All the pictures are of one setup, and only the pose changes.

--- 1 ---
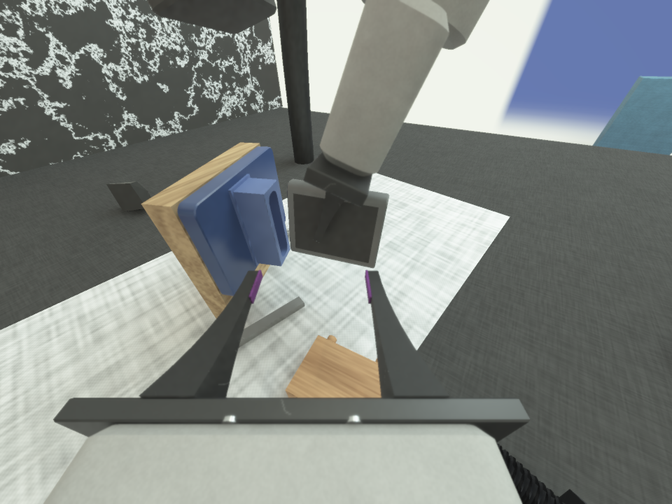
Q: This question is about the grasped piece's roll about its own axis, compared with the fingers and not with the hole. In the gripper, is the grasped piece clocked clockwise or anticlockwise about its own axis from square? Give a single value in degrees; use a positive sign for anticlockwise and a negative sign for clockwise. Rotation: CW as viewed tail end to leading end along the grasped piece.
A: -3

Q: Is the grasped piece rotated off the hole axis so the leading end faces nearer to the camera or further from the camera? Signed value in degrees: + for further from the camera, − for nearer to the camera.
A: 2

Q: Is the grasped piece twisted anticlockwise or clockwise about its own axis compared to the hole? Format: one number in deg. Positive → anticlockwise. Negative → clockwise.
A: -7

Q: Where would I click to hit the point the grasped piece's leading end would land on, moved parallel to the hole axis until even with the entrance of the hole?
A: [277, 216]

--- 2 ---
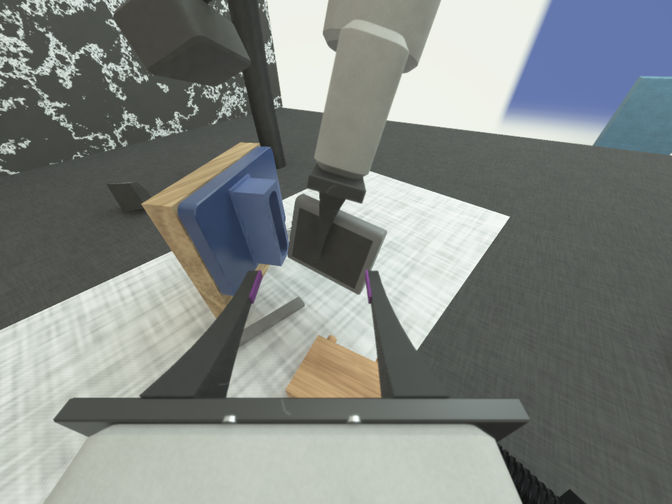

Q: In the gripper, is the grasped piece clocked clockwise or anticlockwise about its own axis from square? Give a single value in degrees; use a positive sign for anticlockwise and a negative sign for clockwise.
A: 4

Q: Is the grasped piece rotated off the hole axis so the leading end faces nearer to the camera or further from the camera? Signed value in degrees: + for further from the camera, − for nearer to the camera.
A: 8

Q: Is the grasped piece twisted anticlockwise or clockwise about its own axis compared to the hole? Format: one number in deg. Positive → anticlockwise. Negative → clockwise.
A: -10

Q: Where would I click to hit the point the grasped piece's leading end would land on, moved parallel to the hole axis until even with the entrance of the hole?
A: [281, 226]

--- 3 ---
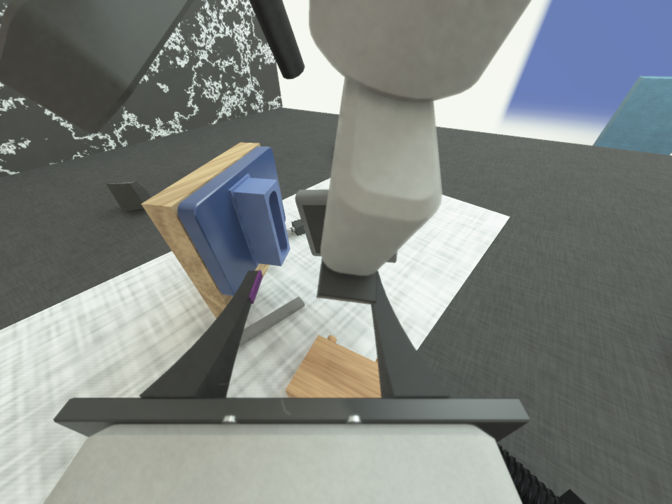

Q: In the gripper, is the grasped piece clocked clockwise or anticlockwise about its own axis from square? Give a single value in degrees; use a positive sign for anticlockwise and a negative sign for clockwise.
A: -25

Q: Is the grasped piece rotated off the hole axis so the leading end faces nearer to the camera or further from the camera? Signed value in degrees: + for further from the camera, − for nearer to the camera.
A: 9

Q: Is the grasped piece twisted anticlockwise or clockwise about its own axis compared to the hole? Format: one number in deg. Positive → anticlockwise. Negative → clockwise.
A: 1

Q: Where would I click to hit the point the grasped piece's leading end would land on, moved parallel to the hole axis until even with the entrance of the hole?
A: [279, 222]

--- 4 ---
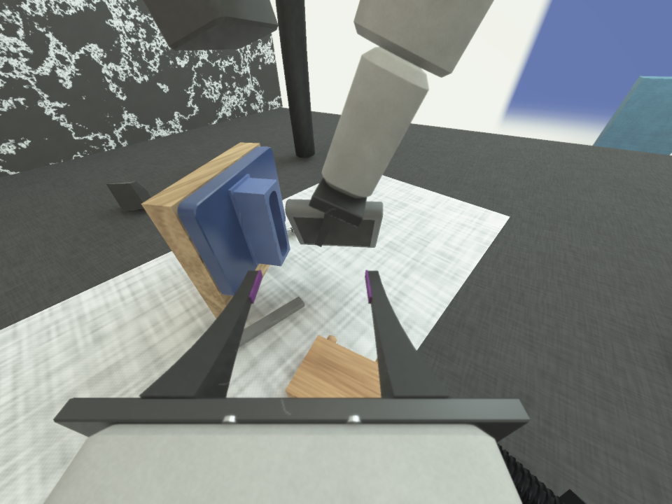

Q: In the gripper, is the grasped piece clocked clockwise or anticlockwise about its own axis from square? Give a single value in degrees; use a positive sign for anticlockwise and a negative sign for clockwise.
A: 25

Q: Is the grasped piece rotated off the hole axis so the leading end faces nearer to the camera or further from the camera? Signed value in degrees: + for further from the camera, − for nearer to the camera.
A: -5

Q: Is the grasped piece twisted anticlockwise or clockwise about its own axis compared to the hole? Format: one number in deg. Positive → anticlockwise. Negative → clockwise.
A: 25

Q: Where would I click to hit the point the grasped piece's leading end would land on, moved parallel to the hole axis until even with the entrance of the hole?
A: [283, 223]

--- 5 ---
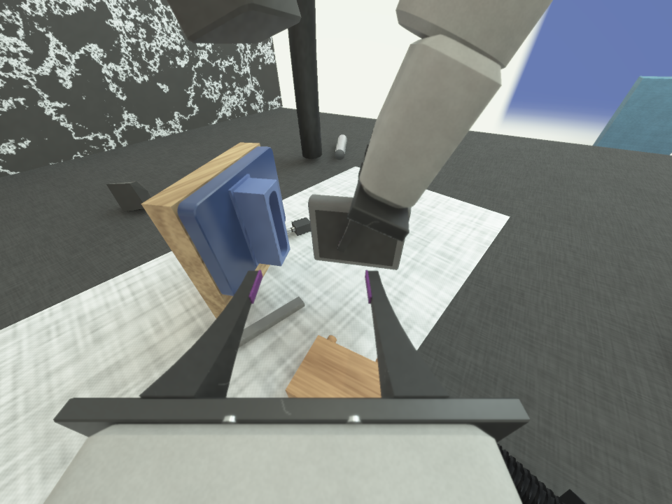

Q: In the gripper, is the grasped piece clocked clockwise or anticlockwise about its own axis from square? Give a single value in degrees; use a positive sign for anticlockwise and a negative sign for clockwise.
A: 0

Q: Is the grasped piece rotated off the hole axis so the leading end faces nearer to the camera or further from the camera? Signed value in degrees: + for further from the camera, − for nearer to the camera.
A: 0

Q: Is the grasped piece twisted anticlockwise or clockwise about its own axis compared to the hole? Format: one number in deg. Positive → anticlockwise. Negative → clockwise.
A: 0

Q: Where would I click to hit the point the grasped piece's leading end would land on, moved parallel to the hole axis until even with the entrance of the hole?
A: [279, 226]

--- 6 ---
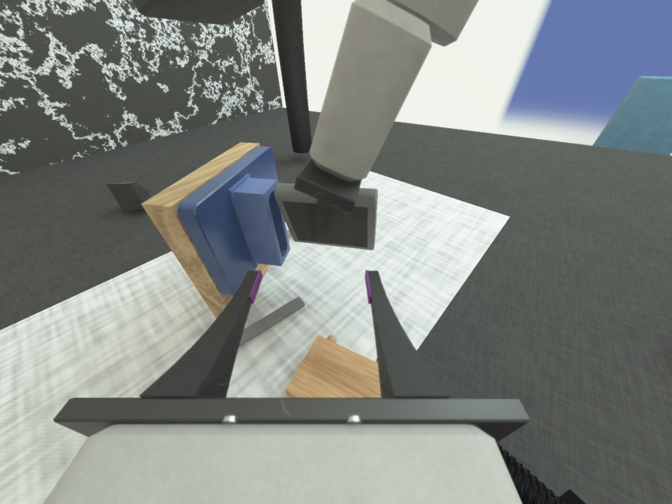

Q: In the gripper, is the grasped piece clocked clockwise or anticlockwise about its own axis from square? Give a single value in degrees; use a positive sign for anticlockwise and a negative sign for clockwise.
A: 15

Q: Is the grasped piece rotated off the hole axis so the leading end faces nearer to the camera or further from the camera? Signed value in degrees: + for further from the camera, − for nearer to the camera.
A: 2

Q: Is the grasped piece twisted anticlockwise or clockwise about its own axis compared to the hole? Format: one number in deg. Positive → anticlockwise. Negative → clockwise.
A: 15

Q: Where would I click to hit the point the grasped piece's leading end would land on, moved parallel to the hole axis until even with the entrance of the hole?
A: [279, 214]

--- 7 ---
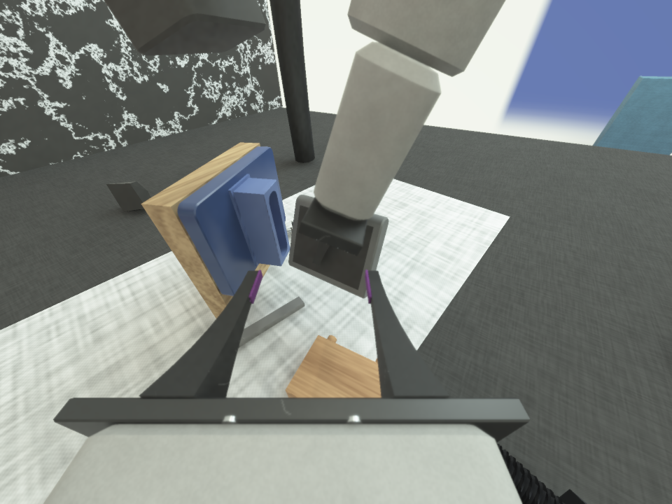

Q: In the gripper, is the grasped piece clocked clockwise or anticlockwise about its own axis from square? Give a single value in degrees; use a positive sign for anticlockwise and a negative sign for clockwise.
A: -25

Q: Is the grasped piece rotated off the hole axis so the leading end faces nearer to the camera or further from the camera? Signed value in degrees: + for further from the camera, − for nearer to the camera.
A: 18

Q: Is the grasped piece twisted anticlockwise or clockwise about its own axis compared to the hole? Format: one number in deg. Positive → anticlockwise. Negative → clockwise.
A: -25

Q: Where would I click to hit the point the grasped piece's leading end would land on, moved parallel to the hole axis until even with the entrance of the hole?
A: [279, 229]

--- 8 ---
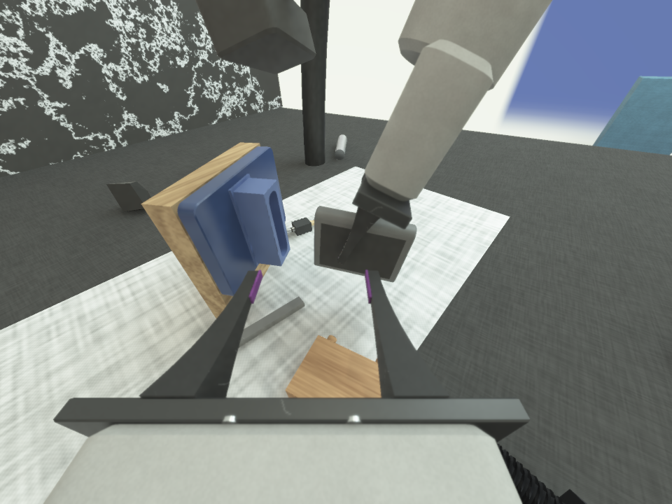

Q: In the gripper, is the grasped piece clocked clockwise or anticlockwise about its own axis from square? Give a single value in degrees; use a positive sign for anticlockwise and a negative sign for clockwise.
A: 15

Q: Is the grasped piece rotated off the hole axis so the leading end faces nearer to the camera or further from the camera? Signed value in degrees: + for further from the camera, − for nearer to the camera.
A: -4

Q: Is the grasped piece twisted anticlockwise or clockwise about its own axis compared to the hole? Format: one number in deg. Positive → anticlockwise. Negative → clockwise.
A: 6

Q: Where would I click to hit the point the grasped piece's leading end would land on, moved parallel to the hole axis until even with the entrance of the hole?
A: [278, 234]
